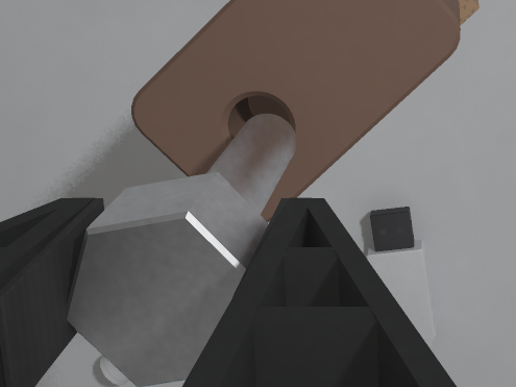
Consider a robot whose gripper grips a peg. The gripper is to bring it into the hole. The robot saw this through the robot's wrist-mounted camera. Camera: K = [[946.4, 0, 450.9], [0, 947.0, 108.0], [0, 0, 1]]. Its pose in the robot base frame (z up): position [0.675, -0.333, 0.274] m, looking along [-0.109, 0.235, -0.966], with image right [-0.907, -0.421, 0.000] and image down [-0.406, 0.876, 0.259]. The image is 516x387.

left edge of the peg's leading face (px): [239, 140]
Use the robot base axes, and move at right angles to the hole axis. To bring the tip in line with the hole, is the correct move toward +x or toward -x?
+x
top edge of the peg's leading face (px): [266, 113]
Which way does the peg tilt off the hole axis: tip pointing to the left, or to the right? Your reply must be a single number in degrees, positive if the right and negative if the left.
1
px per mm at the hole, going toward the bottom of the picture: 5.7
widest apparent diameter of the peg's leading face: 58 px
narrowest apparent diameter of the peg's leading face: 53 px
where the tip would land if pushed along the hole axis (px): [276, 128]
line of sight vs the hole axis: 20°
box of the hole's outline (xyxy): [226, 97, 289, 157]
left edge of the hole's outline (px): [226, 127]
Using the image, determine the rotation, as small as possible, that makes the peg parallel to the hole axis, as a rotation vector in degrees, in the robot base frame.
[2, -1, 0]
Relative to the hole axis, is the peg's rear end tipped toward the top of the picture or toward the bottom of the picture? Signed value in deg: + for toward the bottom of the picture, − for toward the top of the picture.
1
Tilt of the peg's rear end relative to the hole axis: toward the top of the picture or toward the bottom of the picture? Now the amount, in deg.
1° down
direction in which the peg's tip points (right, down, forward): [0.02, -0.28, 0.96]
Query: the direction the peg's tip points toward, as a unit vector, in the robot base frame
[-0.01, -0.03, -1.00]
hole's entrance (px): [258, 127]
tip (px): [268, 140]
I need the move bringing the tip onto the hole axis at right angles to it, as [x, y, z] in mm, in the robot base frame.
[2.8, 1.1, 0.0]
